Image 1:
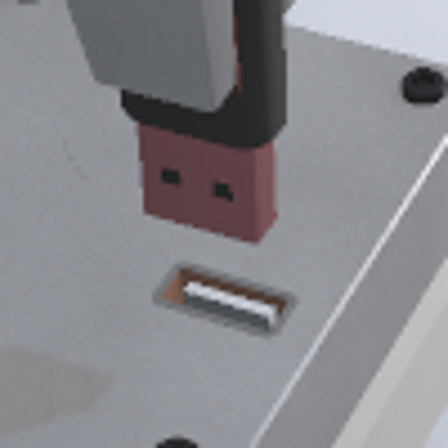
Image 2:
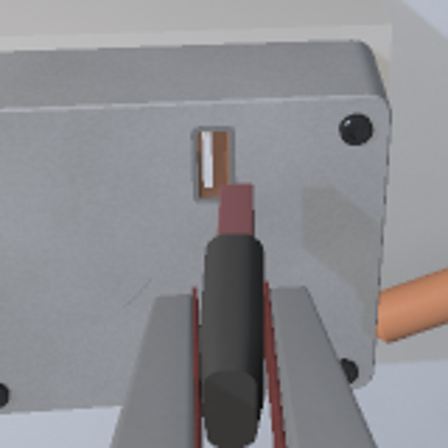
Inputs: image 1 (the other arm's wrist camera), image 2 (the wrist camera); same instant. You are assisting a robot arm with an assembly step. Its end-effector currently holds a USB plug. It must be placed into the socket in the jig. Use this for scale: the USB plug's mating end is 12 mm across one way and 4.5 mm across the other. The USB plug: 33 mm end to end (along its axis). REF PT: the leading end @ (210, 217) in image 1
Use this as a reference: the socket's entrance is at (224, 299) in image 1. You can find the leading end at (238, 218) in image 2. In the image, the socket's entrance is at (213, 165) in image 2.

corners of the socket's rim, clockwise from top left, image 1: (181, 267), (290, 300), (269, 331), (159, 298)
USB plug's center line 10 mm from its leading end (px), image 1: (205, 133)
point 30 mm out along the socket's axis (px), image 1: (199, 66)
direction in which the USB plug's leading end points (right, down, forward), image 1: [0.02, 0.77, 0.63]
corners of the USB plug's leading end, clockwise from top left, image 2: (220, 183), (253, 182), (254, 251), (222, 252)
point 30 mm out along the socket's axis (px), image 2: (220, 307)
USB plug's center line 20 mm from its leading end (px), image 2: (233, 323)
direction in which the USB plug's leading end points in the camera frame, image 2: [-0.03, -0.46, 0.89]
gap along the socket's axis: 14.1 mm
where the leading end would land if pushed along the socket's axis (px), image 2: (233, 157)
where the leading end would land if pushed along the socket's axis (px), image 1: (221, 322)
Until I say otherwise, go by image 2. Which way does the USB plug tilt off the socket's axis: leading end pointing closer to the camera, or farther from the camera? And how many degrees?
0°
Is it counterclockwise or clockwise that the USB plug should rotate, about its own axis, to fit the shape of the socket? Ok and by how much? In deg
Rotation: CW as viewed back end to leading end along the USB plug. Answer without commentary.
1° clockwise
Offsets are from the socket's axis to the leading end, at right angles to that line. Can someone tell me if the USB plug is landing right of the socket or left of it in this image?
It's landing right of it.
